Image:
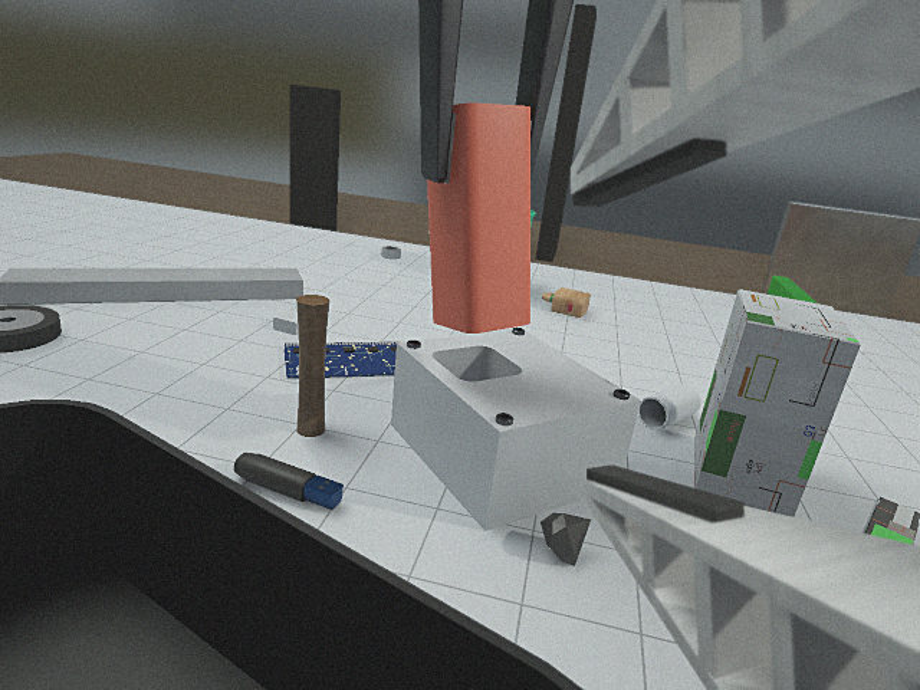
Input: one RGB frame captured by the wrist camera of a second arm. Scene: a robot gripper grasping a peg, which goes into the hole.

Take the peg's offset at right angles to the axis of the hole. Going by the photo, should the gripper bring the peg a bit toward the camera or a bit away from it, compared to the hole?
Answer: A bit away from the camera, 17 mm.
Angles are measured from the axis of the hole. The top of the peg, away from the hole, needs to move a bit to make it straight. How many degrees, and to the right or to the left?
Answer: 8° to the right
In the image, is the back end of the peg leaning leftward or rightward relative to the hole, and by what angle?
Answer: Leftward, 8°
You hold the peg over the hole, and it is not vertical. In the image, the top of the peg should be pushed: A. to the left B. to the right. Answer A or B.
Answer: B
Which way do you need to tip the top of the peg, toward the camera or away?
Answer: toward
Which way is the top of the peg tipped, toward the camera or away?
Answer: away
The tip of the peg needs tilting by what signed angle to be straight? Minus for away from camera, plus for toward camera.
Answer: -8°
